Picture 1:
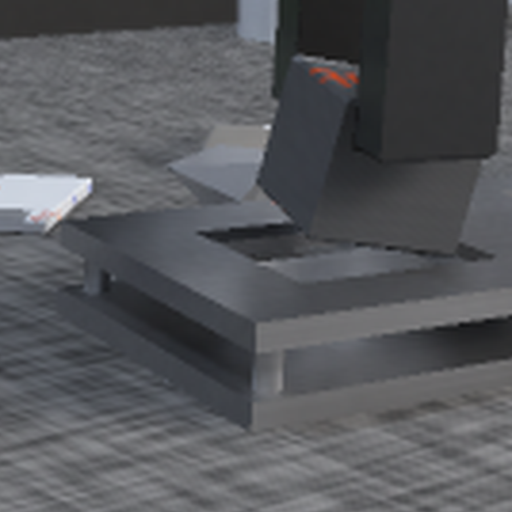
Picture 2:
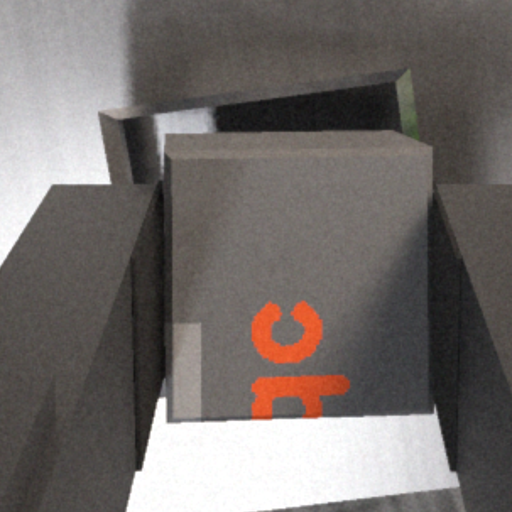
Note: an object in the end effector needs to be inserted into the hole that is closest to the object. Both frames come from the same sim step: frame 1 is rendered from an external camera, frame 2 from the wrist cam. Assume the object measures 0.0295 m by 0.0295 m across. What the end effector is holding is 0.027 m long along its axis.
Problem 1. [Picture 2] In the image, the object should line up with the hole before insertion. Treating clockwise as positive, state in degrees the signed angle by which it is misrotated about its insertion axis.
+8°
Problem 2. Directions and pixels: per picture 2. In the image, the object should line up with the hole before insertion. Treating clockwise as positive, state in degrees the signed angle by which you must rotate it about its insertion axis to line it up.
-8°
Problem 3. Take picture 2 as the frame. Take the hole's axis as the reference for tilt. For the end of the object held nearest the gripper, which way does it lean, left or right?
right
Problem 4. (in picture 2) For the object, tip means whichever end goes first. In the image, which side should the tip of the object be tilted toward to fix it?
Right
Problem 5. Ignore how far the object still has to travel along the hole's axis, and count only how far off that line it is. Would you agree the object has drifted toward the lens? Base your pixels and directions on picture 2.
Yes
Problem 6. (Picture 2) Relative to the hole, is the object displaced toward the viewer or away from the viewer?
Toward the viewer
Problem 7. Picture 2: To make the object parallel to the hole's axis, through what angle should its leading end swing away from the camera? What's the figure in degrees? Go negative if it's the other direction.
-12
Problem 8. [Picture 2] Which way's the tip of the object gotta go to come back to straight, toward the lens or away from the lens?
Toward
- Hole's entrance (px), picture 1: (346, 245)
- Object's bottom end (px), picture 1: (352, 221)
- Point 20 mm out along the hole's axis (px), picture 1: (352, 139)
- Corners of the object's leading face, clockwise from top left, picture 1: (259, 187), (391, 205), (447, 256), (309, 240)
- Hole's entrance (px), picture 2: (275, 238)
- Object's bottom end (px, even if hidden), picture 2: (280, 245)
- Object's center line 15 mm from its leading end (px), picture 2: (291, 266)
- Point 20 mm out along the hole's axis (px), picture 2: (268, 297)
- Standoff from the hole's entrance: 4.5 mm
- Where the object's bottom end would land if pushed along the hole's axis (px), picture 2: (281, 233)
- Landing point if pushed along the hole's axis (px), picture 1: (351, 245)
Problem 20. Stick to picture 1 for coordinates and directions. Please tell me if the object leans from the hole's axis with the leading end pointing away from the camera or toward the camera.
Away
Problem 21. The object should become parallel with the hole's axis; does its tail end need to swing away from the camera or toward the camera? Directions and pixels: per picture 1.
Away
